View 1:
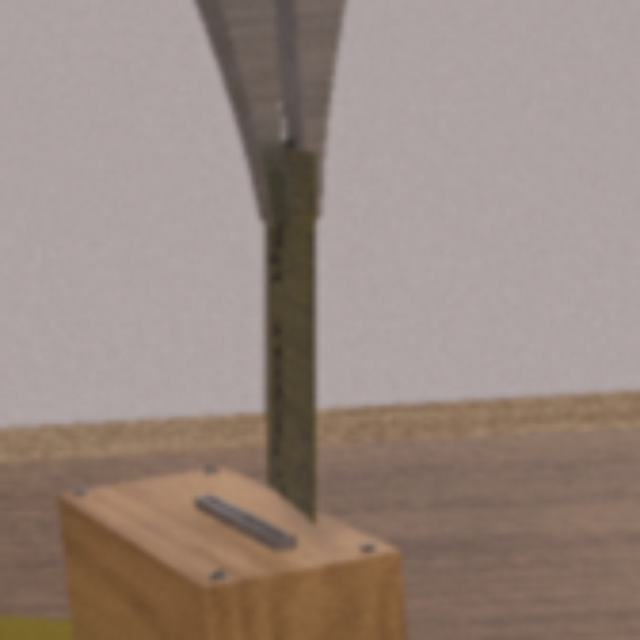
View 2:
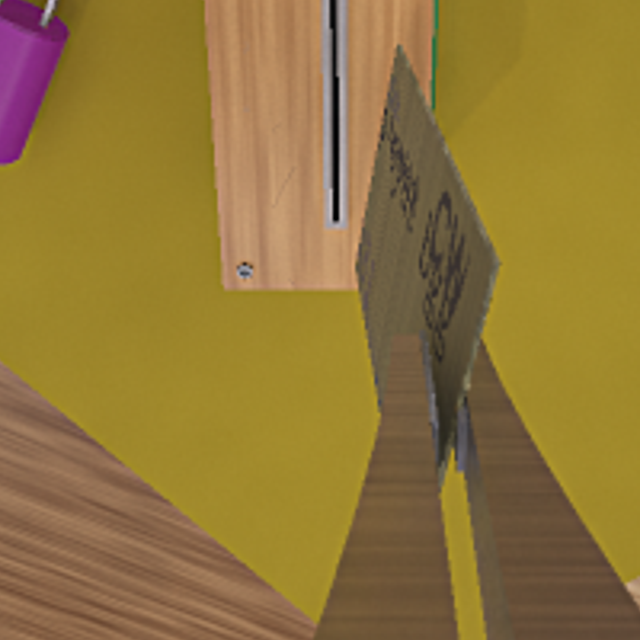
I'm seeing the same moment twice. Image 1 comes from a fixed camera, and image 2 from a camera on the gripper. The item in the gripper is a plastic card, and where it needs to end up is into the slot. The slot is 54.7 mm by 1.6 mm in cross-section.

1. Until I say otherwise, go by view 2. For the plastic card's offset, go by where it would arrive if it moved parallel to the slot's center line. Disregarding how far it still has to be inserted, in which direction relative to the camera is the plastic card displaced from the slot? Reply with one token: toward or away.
away

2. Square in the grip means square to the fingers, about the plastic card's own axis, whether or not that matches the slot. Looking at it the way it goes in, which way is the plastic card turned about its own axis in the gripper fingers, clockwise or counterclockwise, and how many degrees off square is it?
9.3° clockwise

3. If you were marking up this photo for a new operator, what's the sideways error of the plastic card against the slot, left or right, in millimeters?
Right, 9.0 mm

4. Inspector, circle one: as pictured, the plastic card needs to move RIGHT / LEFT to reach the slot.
Left

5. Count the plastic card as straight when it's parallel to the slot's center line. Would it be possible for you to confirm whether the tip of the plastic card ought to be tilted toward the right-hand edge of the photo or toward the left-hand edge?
It ought to be tilted toward the right-hand edge.

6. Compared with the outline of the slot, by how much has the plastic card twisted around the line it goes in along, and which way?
Clockwise, 9.3°.

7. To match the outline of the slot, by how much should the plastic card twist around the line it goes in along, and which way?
Anticlockwise, 9.3°.
